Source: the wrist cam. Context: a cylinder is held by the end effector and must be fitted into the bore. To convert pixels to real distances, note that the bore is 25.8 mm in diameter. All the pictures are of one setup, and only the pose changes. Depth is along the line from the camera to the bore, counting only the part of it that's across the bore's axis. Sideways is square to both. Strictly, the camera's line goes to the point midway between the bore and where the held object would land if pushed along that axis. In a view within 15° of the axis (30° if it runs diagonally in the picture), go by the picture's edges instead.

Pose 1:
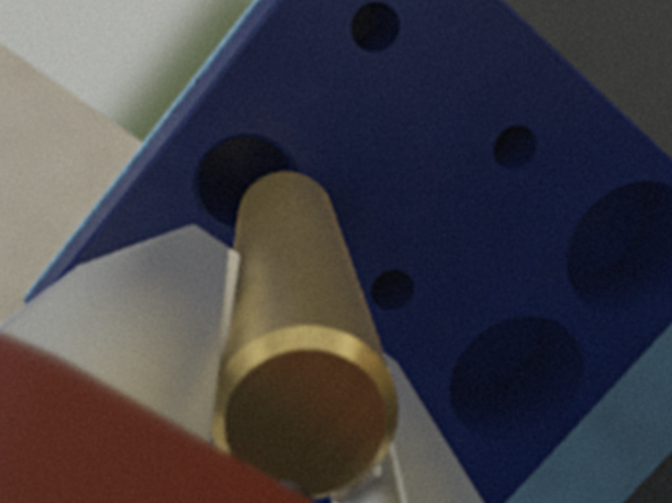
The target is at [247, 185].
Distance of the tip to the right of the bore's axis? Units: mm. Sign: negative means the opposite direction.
7.6

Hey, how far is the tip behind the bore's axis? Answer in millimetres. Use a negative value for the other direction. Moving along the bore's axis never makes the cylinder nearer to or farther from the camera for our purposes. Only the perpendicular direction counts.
10.7

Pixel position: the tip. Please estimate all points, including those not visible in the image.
[285, 215]

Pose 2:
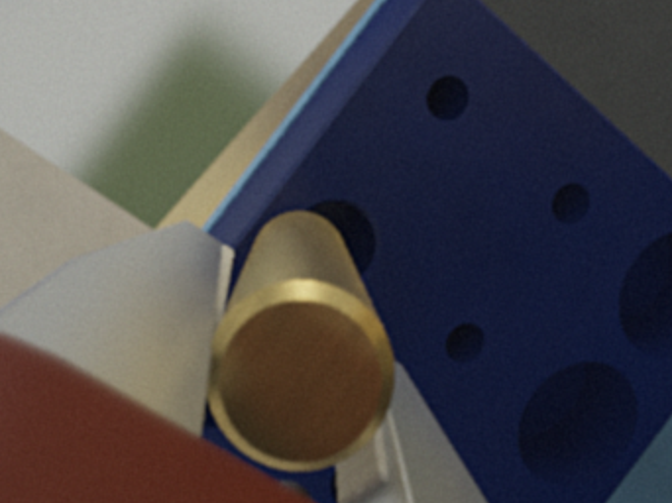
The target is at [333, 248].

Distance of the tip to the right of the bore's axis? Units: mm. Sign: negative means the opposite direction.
-11.1

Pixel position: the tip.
[298, 256]

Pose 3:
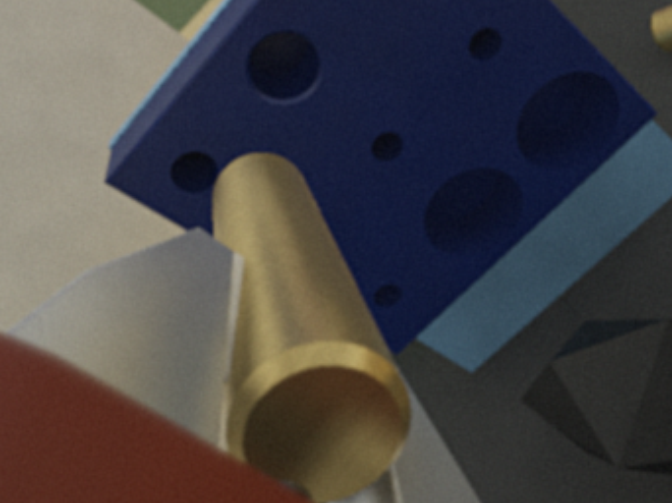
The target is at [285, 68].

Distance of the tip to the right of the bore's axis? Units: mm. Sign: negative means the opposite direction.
-18.1

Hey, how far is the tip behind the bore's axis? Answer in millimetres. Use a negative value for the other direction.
4.8

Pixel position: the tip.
[259, 196]

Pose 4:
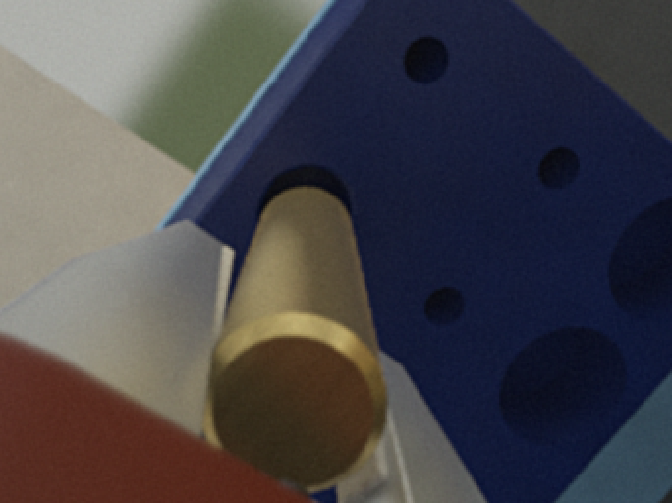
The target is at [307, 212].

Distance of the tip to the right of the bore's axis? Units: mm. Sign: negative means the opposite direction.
-2.4

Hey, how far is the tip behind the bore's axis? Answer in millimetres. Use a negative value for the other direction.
1.6

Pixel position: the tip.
[305, 231]
